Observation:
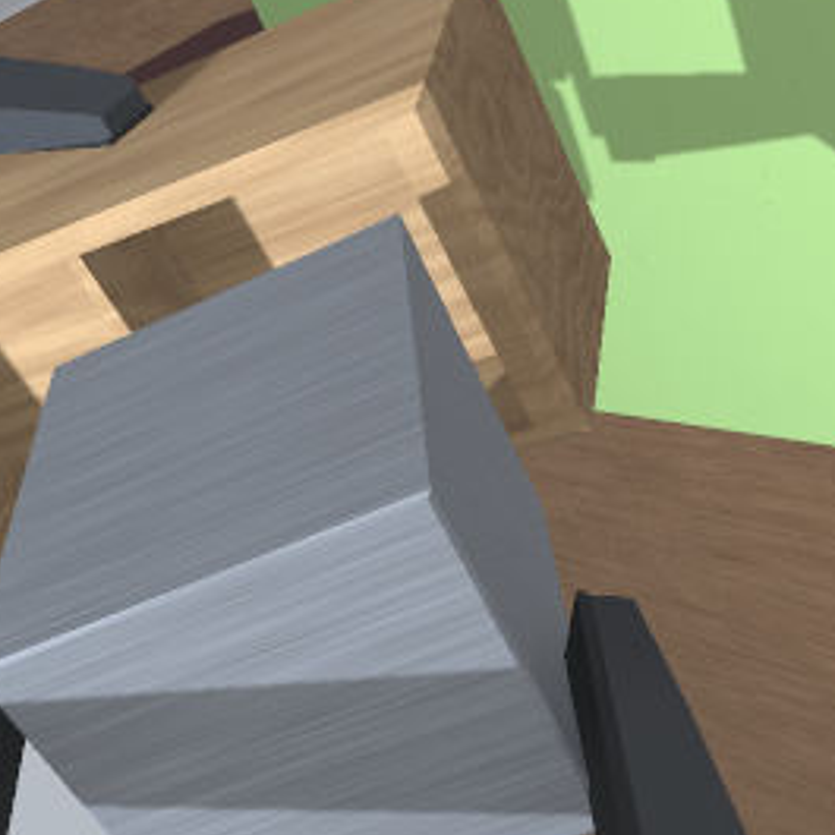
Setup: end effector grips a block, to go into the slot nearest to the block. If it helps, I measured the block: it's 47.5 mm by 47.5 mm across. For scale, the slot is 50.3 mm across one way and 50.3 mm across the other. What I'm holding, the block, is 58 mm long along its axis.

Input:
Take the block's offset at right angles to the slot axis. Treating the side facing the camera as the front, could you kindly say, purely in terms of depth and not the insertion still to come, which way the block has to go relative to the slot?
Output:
Toward the back
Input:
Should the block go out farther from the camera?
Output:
Yes
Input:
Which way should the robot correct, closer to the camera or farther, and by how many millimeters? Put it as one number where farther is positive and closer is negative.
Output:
+6.0 mm
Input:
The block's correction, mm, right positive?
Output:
-4.2 mm
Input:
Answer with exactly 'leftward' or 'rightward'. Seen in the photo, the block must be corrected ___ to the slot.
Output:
leftward
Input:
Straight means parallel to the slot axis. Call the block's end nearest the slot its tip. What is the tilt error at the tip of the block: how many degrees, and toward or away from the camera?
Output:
9° away from the camera
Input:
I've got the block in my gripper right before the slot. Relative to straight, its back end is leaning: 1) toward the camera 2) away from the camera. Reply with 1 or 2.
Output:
1
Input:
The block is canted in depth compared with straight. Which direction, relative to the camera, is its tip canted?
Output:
Away from the camera
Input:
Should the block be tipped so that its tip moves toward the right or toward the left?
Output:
Its tip should move toward the right.
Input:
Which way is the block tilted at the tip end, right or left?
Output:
Left
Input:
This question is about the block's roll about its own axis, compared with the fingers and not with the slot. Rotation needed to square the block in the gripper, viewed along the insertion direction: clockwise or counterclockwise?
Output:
Clockwise
